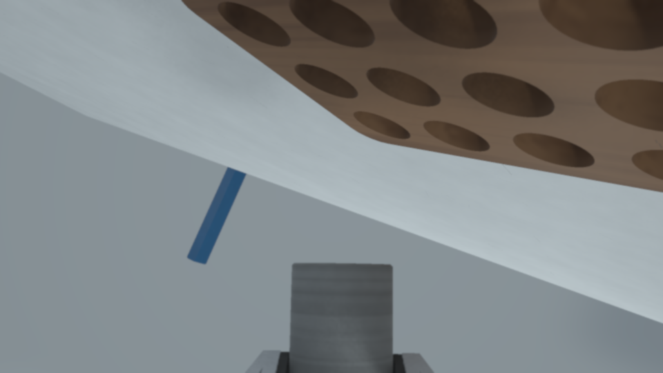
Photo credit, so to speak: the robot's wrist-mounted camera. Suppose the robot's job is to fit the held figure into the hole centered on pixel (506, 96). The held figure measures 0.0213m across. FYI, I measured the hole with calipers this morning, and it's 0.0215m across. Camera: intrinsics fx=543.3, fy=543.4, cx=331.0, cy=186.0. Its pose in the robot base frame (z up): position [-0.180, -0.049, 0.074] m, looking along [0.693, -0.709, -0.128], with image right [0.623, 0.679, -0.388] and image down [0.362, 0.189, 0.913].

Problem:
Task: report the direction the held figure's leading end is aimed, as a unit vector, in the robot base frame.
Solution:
[-0.24, -0.28, -0.93]

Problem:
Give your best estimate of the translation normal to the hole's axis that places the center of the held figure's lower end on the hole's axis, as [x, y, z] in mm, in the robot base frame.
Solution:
[17.3, 11.5, 0.0]

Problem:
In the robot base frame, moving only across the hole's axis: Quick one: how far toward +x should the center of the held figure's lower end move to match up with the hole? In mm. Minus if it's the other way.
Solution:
17

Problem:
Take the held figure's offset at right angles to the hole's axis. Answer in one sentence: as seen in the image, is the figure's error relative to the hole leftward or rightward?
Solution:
Its error is leftward.

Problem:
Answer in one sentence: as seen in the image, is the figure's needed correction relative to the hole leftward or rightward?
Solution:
Its needed correction is rightward.

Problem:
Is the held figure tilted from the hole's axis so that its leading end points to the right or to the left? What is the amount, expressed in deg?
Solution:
22 degrees left

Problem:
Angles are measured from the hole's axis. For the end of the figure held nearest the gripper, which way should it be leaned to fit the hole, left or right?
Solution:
left

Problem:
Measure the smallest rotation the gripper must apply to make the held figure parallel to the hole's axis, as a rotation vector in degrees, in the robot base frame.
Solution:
[17, -14, 0]

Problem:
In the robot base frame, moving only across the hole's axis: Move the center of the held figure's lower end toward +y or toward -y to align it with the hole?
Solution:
+y

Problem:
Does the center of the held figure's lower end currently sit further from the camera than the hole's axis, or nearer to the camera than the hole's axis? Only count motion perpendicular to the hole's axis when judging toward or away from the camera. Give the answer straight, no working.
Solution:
Nearer
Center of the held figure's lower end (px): (342, 263)
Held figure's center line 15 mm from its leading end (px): (341, 336)
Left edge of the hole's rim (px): (462, 80)
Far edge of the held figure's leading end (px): (345, 264)
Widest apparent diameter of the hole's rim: 96 px
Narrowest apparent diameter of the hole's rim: 37 px
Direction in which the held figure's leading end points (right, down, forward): [0.02, -0.99, 0.15]
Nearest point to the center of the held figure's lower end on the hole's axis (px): (427, 299)
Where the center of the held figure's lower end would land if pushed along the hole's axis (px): (428, 55)
